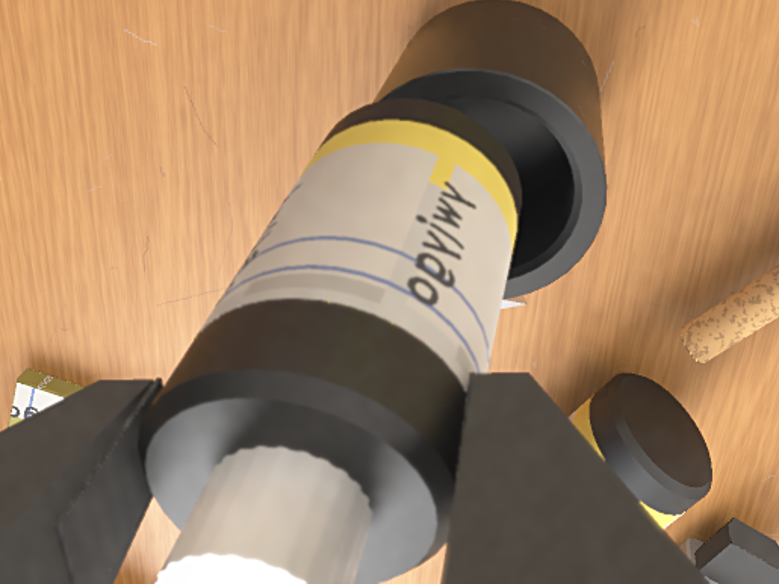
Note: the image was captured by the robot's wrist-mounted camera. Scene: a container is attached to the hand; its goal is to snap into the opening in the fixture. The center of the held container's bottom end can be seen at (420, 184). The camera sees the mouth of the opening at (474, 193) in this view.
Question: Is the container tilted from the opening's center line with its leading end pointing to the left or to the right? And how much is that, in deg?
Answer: Right, 2°
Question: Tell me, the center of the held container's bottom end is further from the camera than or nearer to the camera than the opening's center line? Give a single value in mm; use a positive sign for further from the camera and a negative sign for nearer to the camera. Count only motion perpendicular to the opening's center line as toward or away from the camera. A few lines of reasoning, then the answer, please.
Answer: Leading end at (420, 184), opening at (474, 193)
Gap along the axis ≈ 7.1 mm
Pushed straight in, it lands at (427, 166)
Its miss has a component of 12.9 px nearer to the camera
Scale that way ≈ 4.63 px/mm
Offset = 12.9 / 4.63 = 2.8 mm
Final answer: -2.8
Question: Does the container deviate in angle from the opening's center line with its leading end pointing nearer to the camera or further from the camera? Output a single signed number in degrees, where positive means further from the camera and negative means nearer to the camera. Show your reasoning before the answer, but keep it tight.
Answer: Leading end at (420, 184)
50 mm back along its center line: (330, 405)
If it were straight, that would be at (350, 375)
The difference has a component of 36.5 px further from the camera
At about 6.11 px/mm, that's 36.5 / 6.11 = 6.0 mm
Its tail end leans asin(6.0 / 50) = 7° that way, so its leading end points nearer to the camera
Final answer: -7
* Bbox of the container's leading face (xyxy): [331, 103, 511, 256]
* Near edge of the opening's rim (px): (502, 105)
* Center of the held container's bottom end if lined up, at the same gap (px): (470, 212)
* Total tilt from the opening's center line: 7°
